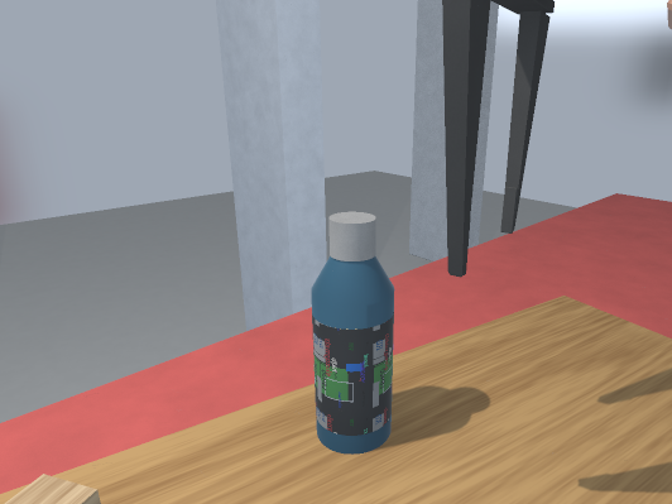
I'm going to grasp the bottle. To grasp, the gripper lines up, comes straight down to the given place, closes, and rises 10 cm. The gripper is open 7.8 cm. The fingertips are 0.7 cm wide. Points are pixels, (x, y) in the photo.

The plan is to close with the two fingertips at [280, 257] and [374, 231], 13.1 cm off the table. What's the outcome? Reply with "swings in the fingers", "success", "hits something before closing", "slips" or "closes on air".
closes on air
